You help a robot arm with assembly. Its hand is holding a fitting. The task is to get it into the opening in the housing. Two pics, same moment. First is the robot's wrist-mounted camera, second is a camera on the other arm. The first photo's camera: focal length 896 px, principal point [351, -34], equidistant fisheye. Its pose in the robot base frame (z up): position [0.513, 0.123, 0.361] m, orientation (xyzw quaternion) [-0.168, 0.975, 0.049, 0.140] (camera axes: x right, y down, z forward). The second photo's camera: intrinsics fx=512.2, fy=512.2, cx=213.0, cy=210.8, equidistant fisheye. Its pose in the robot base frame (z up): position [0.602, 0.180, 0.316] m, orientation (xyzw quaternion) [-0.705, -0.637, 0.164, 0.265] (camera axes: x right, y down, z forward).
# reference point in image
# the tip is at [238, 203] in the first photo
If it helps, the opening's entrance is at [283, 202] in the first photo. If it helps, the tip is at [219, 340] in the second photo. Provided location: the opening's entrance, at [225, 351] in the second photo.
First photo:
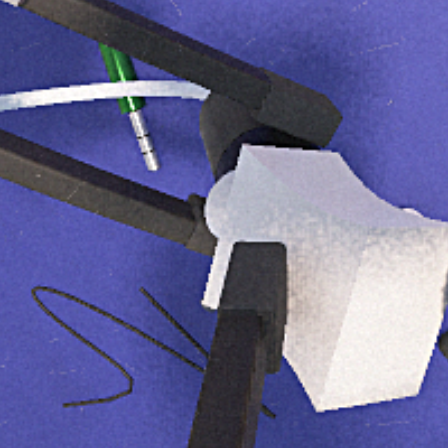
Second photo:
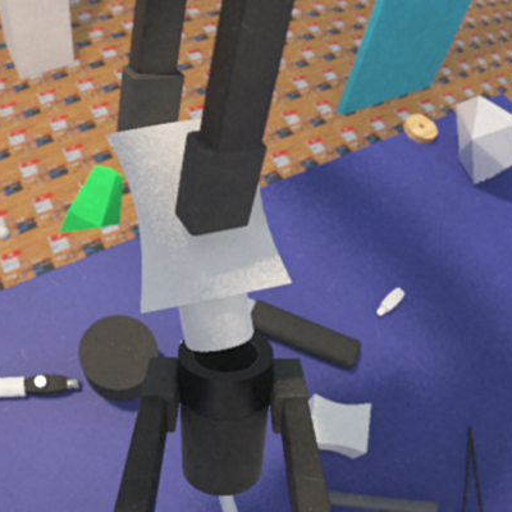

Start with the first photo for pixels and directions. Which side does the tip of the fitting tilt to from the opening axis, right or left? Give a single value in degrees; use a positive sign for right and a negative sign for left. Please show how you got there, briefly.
Tip at [238, 203]
30 mm back along its center line: [326, 269]
If it were straight, that would be at [267, 286]
The difference has a component of 60.9 px right
At about 5.86 px/mm, that's 60.9 / 5.86 = 10.4 mm
Its back end leans asin(10.4 / 30) = 20° that way, so its tip points left
=> -20
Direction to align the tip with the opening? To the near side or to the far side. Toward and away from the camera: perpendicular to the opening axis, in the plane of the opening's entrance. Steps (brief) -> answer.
The first photo: tip at [238, 203], opening at [283, 202]
The second photo: tip at [219, 340], opening at [225, 351]
Let g be the gap along the axis, d the offset away from the first photo's camera, and s the offset to the right in the first photo
s ≈ -8.7 mm
In the first photo it looks -3.3 mm out along the axis: 0.51 g + 0.86 d + 0.04 s = -3.3
In the second photo it looks 2.6 mm out along the axis: 0.81 g + 0.43 d + 0.39 s = 2.6
Solving: g = 13.5 mm, d = -11.4 mm
=> far side
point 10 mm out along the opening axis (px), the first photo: [293, 224]
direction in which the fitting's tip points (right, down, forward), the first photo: [-0.60, -0.18, 0.78]
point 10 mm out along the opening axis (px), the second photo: [226, 320]
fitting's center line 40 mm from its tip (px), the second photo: [188, 167]
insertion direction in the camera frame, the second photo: [-0.01, 0.94, 0.34]
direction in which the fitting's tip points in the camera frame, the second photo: [0.18, 0.98, 0.03]
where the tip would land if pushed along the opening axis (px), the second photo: [218, 385]
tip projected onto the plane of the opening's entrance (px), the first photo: [228, 173]
